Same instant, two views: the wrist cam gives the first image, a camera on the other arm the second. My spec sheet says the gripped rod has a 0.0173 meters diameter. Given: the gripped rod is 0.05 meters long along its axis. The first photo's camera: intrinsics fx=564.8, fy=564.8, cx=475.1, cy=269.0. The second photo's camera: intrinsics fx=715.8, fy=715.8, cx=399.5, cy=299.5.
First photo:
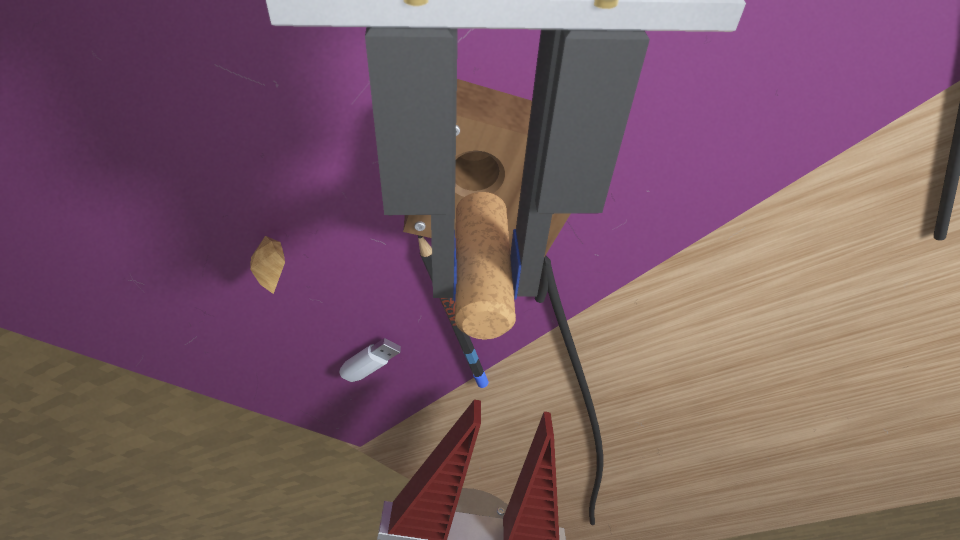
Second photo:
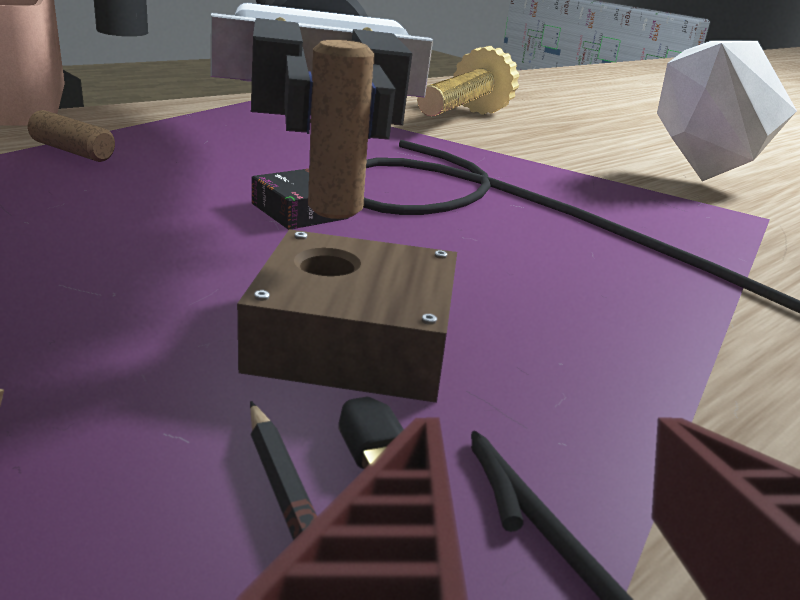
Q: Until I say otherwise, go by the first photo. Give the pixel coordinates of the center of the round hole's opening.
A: [475, 175]
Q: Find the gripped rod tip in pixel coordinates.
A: [481, 207]
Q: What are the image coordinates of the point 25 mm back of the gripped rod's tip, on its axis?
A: [483, 260]
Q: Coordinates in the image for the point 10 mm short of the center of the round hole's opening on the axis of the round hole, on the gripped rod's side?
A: [475, 193]
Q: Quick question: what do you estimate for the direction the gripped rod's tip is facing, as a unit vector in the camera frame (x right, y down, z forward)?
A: [-0.02, -0.74, 0.67]
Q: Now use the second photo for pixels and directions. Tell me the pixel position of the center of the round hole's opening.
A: [327, 261]
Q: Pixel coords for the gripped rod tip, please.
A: [335, 210]
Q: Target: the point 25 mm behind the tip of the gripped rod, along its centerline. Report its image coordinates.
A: [339, 132]
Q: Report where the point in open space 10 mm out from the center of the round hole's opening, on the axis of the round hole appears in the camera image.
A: [329, 233]
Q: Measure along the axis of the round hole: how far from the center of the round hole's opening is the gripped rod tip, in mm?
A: 17.6 mm
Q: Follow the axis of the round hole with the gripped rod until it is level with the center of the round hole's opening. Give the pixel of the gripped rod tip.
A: [332, 261]
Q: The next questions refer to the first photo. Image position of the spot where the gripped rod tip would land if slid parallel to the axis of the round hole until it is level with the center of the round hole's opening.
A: [479, 175]
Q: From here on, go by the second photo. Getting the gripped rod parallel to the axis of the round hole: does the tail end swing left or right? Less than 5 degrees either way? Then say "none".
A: none
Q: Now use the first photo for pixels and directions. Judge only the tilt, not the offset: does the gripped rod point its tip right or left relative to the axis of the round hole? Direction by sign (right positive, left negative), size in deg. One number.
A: 0
